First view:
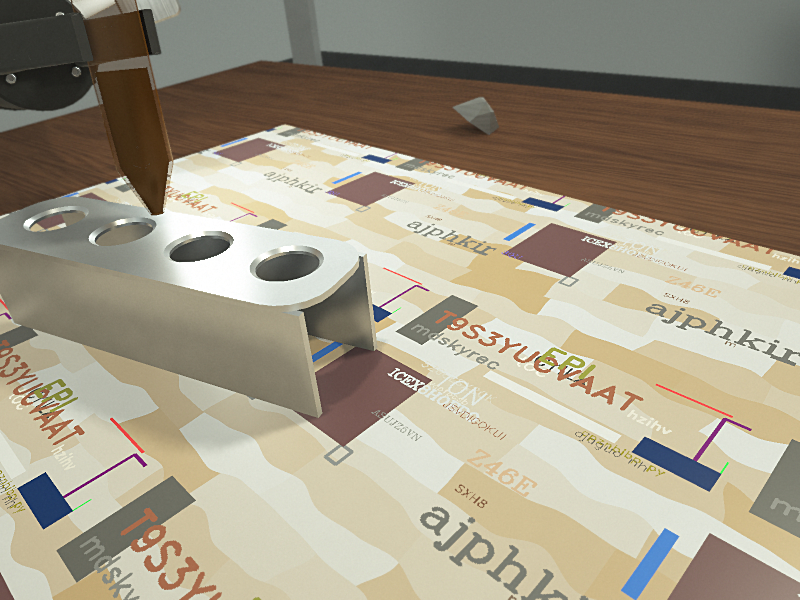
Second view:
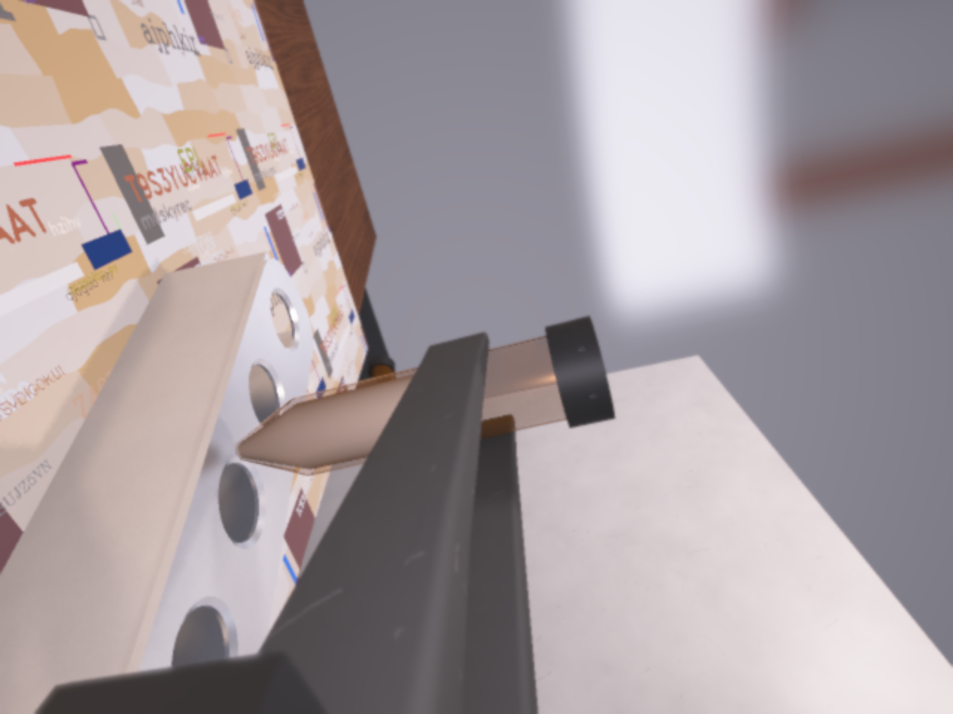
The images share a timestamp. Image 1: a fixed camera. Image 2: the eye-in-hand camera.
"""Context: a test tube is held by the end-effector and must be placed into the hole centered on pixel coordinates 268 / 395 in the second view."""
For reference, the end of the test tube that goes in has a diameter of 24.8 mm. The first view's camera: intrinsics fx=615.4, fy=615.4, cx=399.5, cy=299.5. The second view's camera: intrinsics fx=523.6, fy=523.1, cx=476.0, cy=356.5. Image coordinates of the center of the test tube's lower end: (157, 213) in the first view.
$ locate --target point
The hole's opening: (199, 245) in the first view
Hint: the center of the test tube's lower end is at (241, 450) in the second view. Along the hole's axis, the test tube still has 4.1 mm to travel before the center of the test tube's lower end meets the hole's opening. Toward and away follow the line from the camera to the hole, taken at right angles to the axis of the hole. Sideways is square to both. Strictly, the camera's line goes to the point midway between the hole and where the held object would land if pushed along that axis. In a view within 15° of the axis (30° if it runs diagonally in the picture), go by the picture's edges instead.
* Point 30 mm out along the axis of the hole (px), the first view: (180, 180)
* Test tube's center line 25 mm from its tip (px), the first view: (144, 160)
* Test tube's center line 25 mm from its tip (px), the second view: (311, 434)
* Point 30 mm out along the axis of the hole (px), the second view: (342, 380)
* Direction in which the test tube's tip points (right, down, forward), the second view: [-0.96, 0.24, 0.18]
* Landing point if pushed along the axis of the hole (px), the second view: (229, 453)
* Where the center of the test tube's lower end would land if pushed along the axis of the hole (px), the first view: (159, 221)

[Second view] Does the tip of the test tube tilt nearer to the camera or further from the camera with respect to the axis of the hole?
Further

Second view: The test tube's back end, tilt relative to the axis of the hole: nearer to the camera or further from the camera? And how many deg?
8° nearer

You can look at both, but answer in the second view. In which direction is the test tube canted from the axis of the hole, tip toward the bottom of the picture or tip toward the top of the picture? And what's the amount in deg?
2° down

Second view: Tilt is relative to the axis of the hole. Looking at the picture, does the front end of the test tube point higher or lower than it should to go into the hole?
lower

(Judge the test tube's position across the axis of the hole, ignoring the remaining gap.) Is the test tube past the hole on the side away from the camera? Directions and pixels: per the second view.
No

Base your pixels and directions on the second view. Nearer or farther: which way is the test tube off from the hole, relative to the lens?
Nearer
